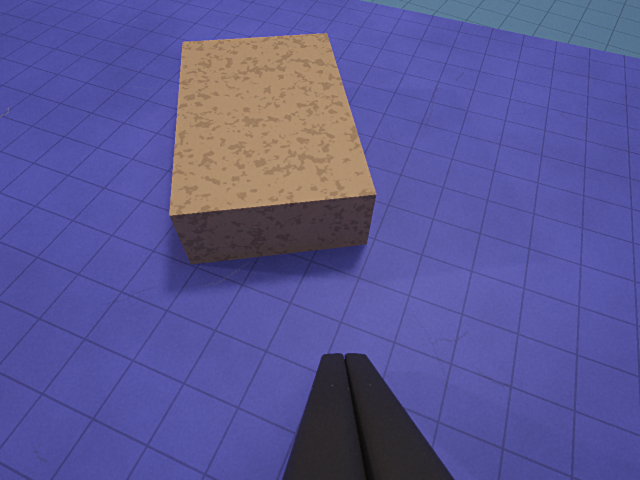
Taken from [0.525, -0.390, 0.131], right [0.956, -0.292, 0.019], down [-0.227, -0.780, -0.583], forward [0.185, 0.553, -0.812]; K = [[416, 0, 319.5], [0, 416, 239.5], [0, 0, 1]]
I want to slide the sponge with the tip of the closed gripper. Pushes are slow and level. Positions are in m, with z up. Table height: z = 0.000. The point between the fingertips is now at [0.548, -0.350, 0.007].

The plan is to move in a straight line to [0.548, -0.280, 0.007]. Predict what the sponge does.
It slides along with almost no turn.

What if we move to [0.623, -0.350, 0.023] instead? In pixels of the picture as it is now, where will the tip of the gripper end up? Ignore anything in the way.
[579, 270]

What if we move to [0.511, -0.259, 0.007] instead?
[187, 174]

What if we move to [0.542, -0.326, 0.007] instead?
[306, 294]
